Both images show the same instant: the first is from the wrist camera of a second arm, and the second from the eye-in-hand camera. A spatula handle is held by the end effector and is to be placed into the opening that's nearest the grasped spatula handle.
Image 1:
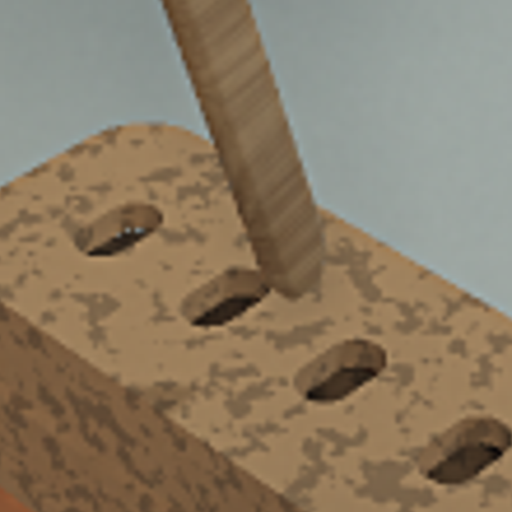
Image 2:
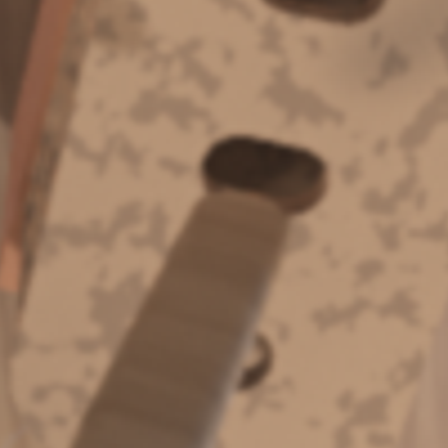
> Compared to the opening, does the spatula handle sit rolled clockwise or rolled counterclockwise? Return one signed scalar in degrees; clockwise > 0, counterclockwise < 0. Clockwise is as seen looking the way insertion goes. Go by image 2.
-1

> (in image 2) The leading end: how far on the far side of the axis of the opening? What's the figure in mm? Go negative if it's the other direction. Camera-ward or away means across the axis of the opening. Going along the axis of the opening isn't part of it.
-3.5

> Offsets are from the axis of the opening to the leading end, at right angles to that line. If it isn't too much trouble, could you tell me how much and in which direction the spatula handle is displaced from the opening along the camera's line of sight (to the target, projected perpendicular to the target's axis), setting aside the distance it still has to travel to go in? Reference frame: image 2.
3.5 mm toward the camera

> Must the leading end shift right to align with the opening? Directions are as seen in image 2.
yes

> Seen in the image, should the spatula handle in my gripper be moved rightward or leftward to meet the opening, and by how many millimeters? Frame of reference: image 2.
Rightward, 2.0 mm

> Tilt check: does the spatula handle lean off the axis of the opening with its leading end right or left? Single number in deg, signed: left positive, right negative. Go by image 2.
-11

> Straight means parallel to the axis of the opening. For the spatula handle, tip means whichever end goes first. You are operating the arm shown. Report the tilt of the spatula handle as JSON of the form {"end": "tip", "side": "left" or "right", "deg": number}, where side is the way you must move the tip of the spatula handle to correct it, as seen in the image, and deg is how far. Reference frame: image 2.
{"end": "tip", "side": "left", "deg": 11}

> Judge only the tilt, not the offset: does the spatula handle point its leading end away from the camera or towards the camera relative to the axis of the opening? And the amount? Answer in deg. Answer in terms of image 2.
away, 7°

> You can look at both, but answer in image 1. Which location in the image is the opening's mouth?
(340, 370)

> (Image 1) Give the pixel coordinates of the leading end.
(303, 283)

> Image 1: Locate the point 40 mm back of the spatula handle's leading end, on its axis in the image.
(218, 37)

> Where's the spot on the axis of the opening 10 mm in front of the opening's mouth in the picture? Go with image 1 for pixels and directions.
(338, 309)

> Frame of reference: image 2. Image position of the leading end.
(248, 208)

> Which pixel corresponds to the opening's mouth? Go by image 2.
(264, 175)

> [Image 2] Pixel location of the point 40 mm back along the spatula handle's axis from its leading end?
(172, 377)

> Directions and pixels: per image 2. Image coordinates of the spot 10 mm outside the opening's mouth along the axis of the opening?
(271, 217)

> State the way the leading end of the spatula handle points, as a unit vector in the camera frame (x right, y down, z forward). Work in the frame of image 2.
[0.24, -0.35, 0.90]

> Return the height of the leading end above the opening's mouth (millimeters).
14.7 mm

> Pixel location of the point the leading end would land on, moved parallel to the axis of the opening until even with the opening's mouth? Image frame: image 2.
(239, 147)

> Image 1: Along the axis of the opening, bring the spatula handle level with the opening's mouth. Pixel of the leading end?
(308, 374)

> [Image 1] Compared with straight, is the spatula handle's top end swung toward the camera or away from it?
The top end is swung toward the camera.

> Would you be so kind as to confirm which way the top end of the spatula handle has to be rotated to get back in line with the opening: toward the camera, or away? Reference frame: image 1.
Away
